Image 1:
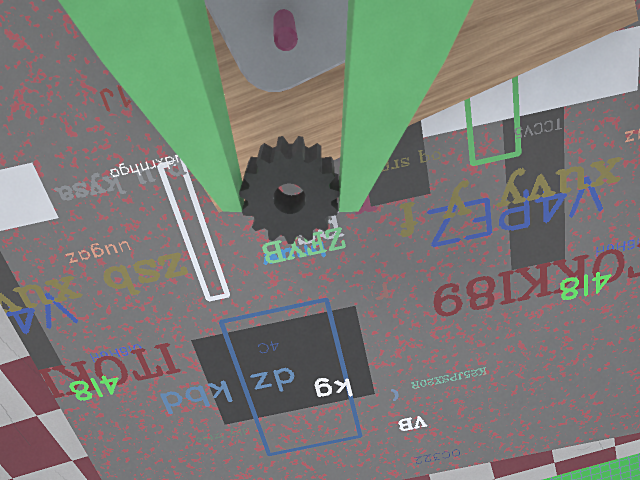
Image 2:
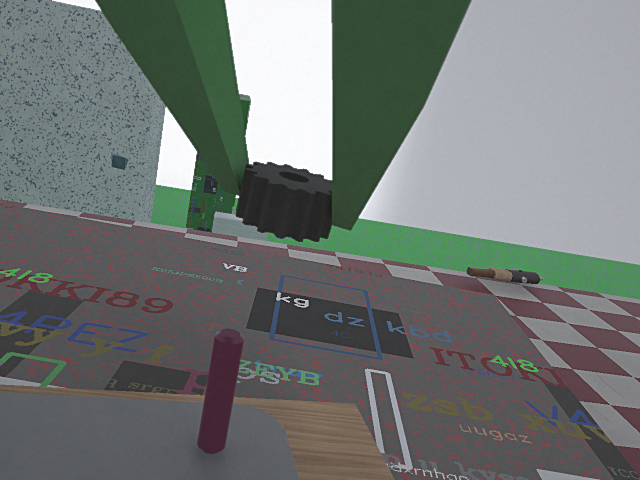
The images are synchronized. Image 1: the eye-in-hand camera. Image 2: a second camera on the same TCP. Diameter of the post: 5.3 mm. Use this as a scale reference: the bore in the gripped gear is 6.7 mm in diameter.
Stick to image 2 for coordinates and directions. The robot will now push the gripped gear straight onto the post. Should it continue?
No. Tilt the gripped gear's back end 3° to the left and 4° away from the viewer, pivoting on its leading end. Shift the gripped gear 0.63 cm to the left and 2.63 cm toward the viewer. Then push it straight on.
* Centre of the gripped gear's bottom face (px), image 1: (291, 181)
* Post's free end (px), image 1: (285, 39)
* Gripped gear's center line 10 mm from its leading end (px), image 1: (289, 198)
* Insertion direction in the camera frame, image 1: [-0.07, -0.49, 0.87]
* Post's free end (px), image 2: (230, 332)
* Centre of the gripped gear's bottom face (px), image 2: (282, 222)
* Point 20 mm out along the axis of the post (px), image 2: (248, 225)
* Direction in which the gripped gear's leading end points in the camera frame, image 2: [-0.25, 0.92, 0.32]
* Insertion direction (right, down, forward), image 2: [-0.19, 0.95, 0.25]
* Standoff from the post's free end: 1.52 cm
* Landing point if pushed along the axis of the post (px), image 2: (270, 288)
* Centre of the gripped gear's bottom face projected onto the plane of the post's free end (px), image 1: (289, 155)
